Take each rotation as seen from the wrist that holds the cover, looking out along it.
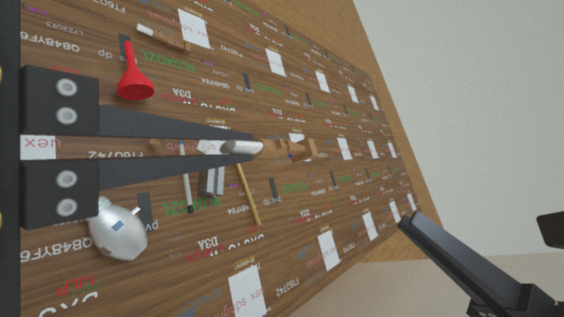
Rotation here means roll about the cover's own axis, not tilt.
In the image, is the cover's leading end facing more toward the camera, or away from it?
away
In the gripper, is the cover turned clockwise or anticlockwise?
anticlockwise
